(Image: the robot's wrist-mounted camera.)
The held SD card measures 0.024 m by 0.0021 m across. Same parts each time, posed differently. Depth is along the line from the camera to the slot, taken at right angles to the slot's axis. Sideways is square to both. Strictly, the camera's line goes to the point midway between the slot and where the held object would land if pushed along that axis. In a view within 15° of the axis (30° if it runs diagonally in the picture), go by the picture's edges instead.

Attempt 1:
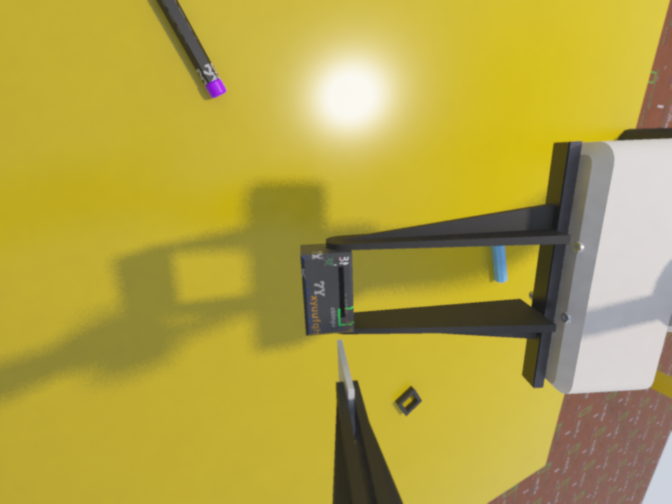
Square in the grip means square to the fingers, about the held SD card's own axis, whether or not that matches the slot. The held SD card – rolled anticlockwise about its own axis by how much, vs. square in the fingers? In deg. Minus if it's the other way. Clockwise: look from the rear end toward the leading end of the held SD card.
0
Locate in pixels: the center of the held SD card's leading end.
[340, 363]
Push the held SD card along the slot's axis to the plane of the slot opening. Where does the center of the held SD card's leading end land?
[338, 351]
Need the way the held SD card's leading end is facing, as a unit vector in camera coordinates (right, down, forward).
[-0.11, -0.27, 0.96]

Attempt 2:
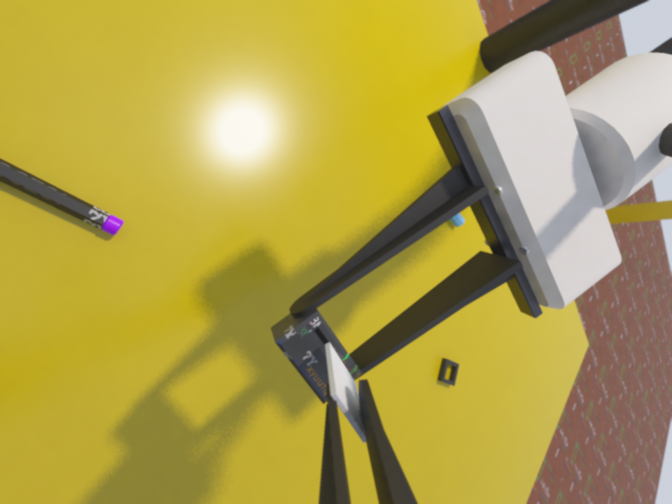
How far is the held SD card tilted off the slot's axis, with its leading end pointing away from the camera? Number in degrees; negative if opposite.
0
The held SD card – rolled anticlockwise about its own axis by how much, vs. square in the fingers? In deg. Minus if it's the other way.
+27
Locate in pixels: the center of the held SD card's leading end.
[340, 363]
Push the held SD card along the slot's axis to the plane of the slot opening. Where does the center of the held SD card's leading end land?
[338, 360]
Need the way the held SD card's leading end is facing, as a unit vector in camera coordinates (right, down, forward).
[-0.09, -0.27, 0.96]

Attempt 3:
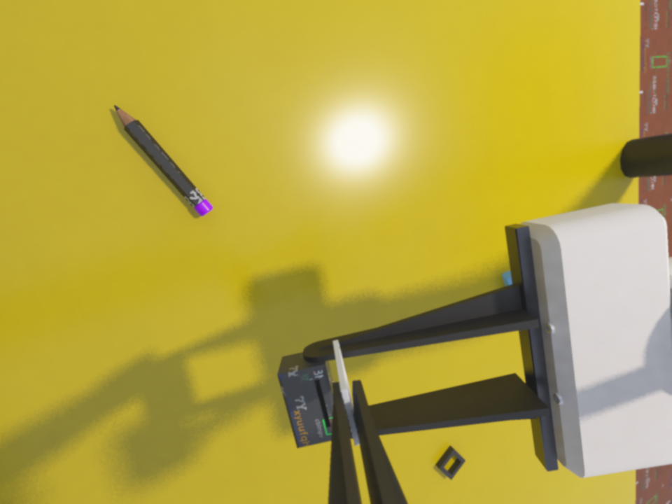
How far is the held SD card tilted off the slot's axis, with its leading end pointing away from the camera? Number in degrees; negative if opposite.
-7
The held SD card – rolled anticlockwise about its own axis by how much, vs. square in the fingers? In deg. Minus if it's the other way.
+10
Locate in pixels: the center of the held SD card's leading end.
[341, 363]
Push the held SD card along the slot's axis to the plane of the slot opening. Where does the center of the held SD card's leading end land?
[340, 360]
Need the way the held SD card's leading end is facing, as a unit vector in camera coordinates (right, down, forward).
[-0.09, -0.27, 0.96]

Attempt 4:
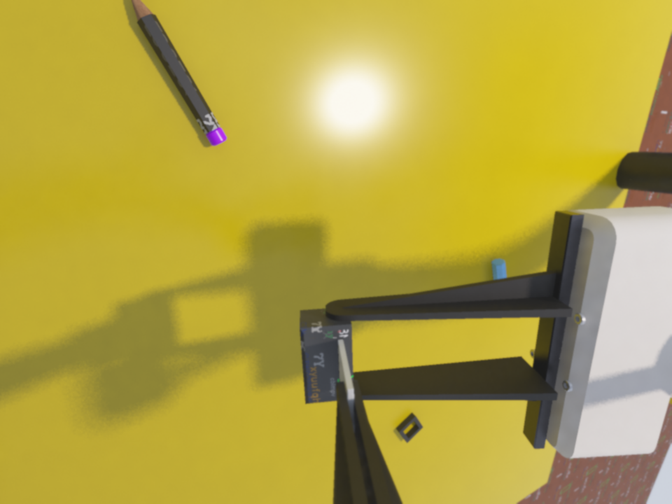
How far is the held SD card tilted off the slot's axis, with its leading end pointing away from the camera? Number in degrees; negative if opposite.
0
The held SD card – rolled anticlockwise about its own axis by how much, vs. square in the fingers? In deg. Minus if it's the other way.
0
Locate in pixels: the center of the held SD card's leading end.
[341, 363]
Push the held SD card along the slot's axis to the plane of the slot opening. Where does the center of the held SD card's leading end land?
[341, 363]
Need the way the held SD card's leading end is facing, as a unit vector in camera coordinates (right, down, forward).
[-0.09, -0.27, 0.96]

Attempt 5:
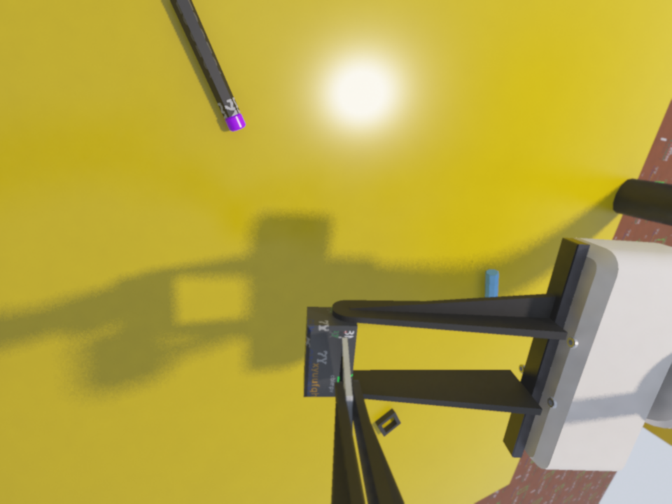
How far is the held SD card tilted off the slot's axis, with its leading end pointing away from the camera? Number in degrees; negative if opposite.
-3
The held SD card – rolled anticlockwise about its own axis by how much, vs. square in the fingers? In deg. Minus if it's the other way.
0
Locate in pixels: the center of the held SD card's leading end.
[345, 360]
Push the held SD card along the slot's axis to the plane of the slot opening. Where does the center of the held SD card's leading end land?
[344, 353]
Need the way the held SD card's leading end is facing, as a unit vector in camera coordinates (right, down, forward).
[-0.02, -0.38, 0.92]
